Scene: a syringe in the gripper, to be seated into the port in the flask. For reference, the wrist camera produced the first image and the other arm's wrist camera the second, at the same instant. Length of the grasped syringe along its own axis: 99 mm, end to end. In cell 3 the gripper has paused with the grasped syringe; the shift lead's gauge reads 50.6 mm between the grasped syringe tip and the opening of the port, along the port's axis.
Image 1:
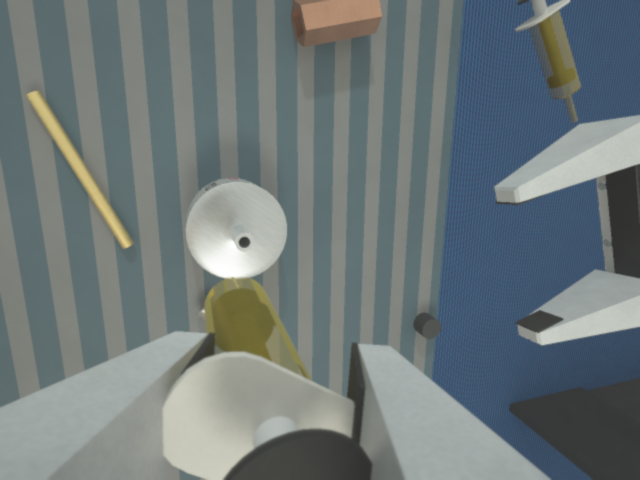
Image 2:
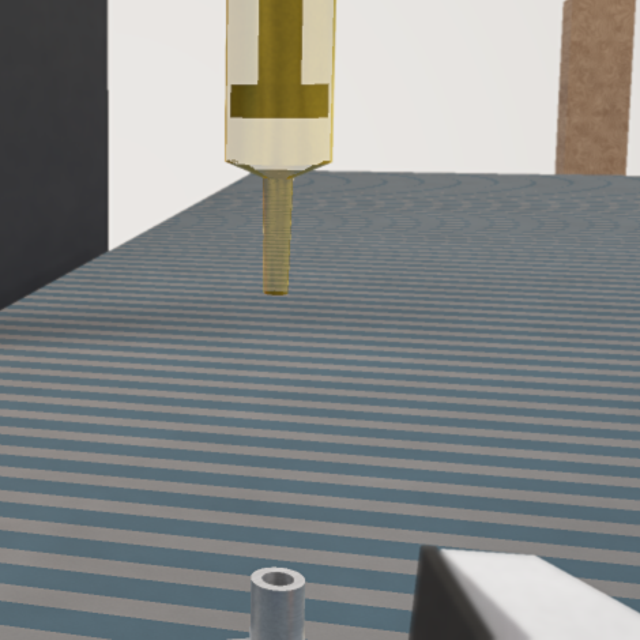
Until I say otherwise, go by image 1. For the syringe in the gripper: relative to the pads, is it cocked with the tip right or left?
Left
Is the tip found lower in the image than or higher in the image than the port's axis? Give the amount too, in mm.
2.5 mm lower
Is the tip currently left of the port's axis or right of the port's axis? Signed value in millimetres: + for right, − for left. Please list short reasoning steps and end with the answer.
Tip at (229, 281), port at (244, 242)
Gap along the axis ≈ 50.6 mm
Pushed straight in, it lands at (220, 249)
Its miss has a component of 24.8 px left
Scale that way ≈ 2.05 px/mm
Offset = 24.8 / 2.05 = 12.1 mm
So: -12.1
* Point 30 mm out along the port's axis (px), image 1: (253, 257)
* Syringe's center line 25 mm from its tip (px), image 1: (237, 306)
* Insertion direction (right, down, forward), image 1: [-0.31, -0.22, 0.93]
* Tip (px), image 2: (275, 293)
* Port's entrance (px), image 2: (277, 578)
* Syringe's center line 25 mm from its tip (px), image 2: (278, 159)
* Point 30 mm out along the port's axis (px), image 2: (280, 419)
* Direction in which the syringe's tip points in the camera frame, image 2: [0.00, 0.99, 0.13]
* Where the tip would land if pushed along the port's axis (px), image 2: (271, 551)
